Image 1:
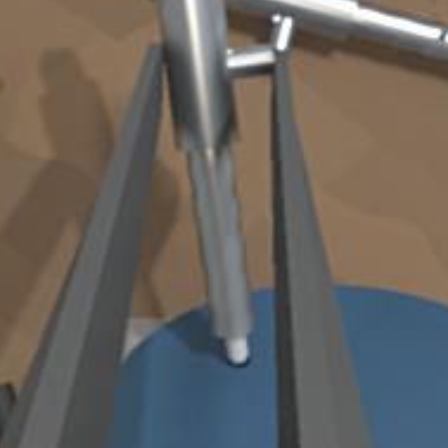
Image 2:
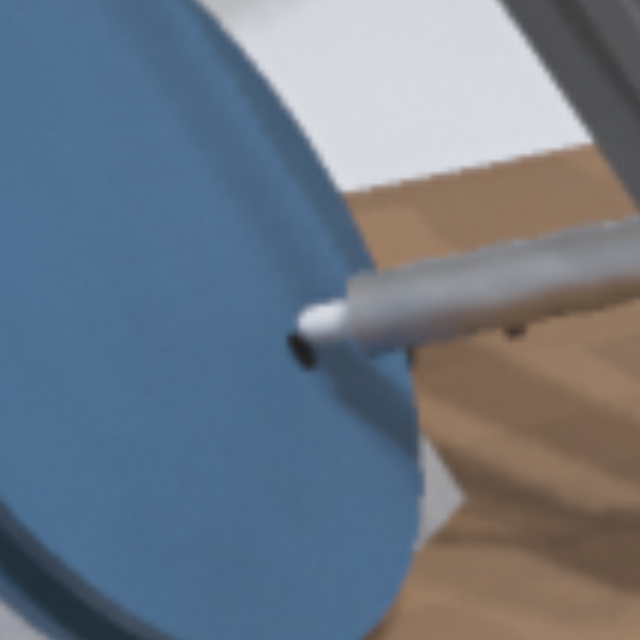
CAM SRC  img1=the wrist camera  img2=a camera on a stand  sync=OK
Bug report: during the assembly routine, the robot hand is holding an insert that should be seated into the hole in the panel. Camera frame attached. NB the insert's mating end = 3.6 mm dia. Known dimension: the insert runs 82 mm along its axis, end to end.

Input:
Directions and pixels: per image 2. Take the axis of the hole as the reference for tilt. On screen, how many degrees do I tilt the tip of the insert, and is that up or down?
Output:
18°, down
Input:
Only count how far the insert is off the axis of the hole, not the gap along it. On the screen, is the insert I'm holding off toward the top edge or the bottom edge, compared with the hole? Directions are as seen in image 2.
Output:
top
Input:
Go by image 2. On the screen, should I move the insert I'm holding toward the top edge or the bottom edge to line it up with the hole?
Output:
bottom
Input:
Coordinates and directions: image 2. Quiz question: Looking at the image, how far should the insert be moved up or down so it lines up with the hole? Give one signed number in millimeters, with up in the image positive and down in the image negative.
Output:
-1.7 mm
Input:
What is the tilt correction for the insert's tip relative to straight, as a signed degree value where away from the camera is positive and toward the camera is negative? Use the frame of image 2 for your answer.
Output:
+10°
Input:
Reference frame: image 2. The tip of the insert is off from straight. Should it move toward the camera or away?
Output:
away
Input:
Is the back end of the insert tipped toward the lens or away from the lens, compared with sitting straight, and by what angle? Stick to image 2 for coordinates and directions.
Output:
Away from the lens, 10°
